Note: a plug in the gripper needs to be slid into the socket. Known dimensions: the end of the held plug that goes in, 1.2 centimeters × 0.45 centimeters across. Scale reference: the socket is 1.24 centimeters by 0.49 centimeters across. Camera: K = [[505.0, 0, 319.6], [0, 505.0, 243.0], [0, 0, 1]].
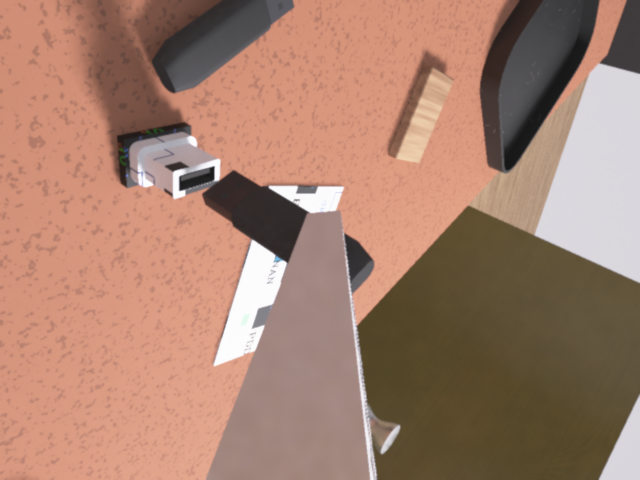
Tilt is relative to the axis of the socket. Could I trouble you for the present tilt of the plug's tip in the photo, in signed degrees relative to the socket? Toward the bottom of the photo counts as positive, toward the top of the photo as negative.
-2°

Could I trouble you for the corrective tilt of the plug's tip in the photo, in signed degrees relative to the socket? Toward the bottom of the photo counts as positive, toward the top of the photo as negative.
+2°

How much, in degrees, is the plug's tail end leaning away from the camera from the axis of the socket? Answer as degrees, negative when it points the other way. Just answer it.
+3

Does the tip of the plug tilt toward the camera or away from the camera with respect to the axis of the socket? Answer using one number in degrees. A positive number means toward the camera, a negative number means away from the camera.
+3

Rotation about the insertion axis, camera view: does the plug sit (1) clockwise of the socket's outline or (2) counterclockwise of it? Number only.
2

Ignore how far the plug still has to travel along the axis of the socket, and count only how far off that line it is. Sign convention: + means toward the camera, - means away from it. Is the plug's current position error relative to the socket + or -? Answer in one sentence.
The error is -.

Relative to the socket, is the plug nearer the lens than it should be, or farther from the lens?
Farther

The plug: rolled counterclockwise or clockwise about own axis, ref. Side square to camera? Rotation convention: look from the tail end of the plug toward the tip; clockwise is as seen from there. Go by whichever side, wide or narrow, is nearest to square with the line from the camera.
clockwise

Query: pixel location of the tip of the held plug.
(219, 186)

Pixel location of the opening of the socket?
(197, 178)

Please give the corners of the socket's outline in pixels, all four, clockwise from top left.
(178, 175), (215, 165), (214, 180), (178, 192)

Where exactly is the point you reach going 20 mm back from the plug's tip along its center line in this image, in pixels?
(271, 220)

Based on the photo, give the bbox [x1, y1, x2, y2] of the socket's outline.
[178, 165, 215, 192]

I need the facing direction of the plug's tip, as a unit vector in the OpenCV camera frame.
[-0.76, -0.48, 0.43]

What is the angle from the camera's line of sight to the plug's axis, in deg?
51°

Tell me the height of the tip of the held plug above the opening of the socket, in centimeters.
0.5 cm

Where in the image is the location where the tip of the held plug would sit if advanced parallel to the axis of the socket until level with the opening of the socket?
(207, 179)

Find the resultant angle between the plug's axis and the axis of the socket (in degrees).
4°
